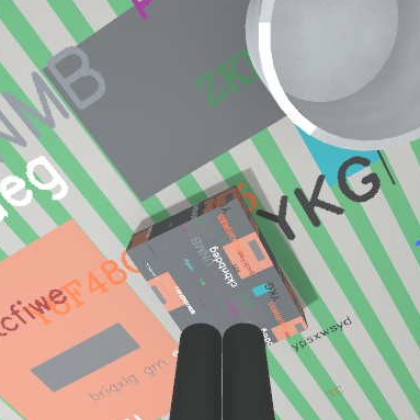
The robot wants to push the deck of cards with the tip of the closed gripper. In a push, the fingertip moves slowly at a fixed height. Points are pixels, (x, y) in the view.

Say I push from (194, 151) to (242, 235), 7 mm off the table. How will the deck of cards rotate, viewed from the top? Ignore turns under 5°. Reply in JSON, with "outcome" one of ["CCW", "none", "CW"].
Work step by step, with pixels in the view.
In the view, it goes mostly down.
The center of mass is at (221, 282).
The push's line passes right of the center of mass.
Pushing down, right of the center of mass, turns it clockwise.
Answer: {"outcome": "CW"}
